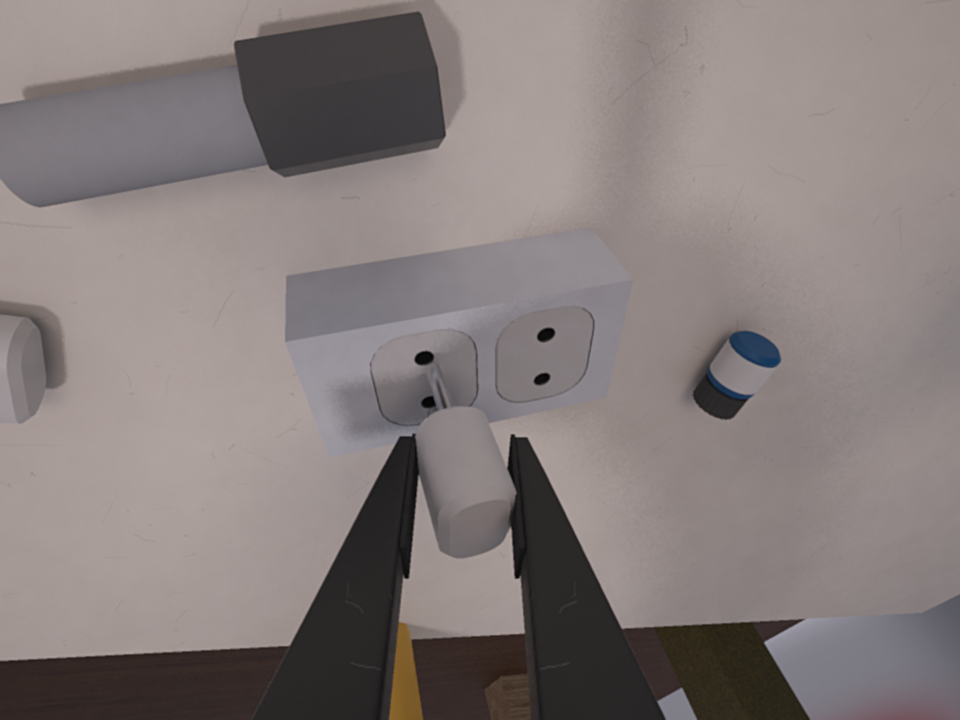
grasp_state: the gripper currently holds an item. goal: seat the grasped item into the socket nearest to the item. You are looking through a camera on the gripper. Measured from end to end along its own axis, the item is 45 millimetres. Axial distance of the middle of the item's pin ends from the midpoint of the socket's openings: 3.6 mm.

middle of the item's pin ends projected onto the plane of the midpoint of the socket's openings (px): (430, 381)
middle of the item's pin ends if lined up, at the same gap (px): (429, 389)
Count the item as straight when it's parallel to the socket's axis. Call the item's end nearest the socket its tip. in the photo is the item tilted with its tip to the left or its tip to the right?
left
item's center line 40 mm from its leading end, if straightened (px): (464, 509)
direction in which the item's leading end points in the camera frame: [-0.30, -0.70, 0.65]
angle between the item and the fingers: 18 deg
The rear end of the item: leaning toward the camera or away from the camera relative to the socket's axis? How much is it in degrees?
away, 3 deg
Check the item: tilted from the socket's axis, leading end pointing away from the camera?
no
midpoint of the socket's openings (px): (427, 381)
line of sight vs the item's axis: 51 deg
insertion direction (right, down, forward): [-0.25, -0.67, 0.70]
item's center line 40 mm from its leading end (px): (472, 511)
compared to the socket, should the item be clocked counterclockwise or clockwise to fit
counterclockwise
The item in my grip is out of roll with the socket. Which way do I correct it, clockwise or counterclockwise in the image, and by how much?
Counterclockwise, by 3°.
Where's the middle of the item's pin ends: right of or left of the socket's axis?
right
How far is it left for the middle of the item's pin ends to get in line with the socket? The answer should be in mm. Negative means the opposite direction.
1.0
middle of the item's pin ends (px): (433, 390)
